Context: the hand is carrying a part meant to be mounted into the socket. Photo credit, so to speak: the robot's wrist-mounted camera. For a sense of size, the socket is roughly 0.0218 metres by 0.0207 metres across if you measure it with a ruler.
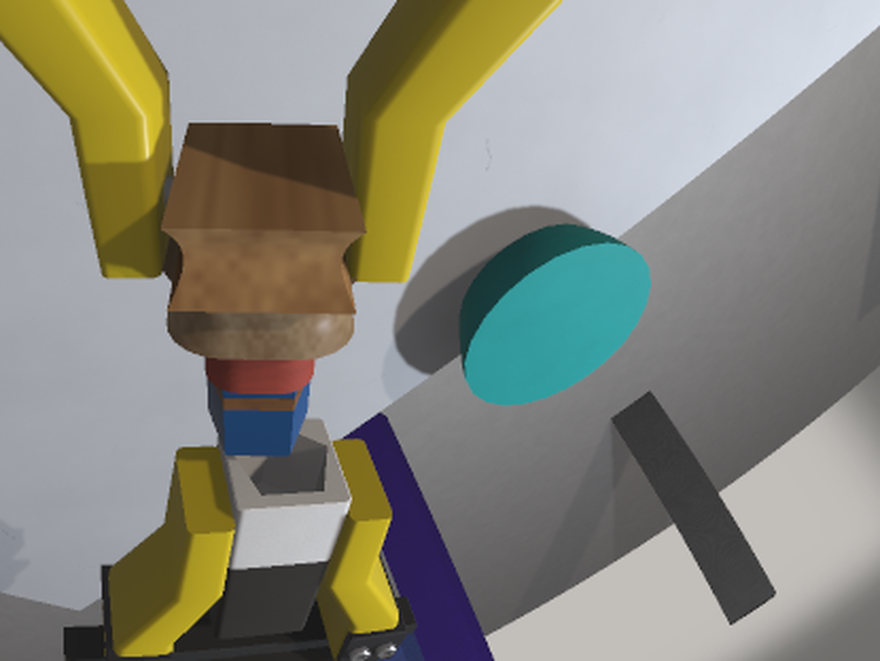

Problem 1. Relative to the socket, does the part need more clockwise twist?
No.
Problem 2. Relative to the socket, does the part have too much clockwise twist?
Yes.
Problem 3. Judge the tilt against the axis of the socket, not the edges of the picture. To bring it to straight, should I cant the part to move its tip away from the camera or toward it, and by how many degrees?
Tip toward the camera, 2°
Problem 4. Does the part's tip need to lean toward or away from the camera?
It needs to lean toward the camera.
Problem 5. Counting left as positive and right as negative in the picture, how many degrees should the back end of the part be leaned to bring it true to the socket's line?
-6°
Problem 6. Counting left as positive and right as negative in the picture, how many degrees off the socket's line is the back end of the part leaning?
6°
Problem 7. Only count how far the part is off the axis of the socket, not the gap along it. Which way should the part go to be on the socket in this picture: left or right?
right
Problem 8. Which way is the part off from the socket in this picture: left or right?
left
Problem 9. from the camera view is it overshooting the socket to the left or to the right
to the left
